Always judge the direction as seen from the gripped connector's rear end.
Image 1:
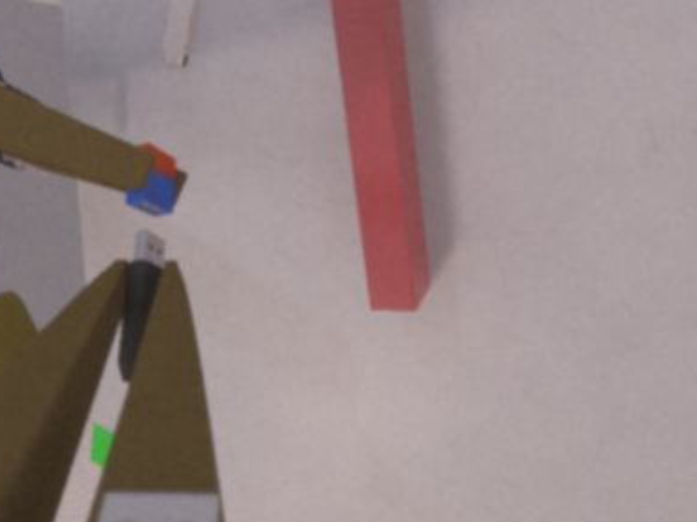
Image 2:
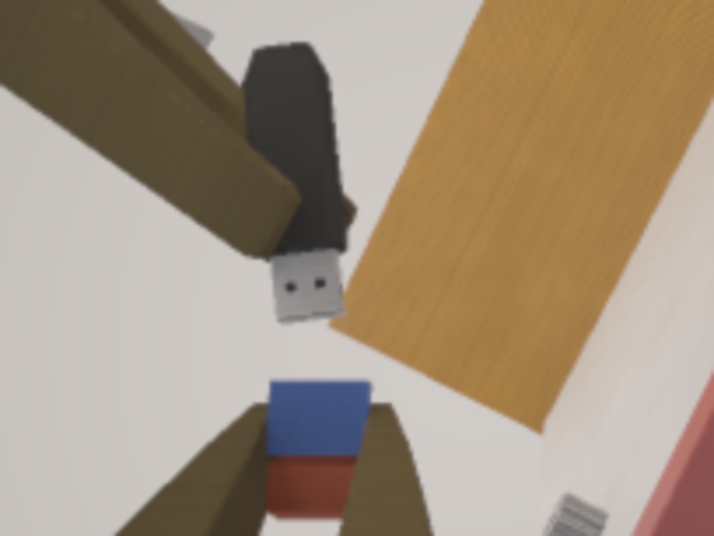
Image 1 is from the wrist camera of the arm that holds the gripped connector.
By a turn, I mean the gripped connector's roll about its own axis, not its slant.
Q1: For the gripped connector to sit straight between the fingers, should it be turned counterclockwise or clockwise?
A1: clockwise
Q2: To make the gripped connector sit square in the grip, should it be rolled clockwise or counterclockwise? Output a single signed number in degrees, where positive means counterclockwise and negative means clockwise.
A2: -30.3
